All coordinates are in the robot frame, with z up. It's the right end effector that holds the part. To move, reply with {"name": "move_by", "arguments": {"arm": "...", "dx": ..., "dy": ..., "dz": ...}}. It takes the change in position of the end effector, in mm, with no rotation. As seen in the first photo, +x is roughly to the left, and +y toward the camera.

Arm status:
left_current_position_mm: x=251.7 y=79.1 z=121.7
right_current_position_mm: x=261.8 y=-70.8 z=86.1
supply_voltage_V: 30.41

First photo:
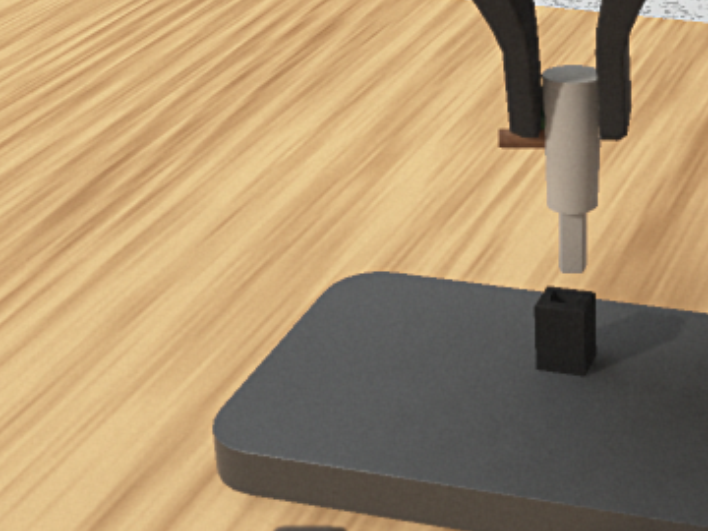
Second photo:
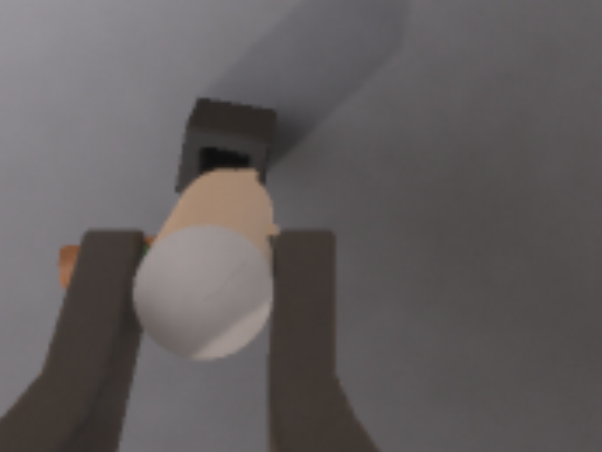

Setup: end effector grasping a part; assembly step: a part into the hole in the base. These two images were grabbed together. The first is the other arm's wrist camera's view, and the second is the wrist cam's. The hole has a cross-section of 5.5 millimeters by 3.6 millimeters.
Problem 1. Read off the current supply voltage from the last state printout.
30.41 V
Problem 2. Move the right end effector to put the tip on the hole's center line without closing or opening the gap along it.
{"name": "move_by", "arguments": {"arm": "right", "dx": 1.4, "dy": -0.4, "dz": 0.0}}
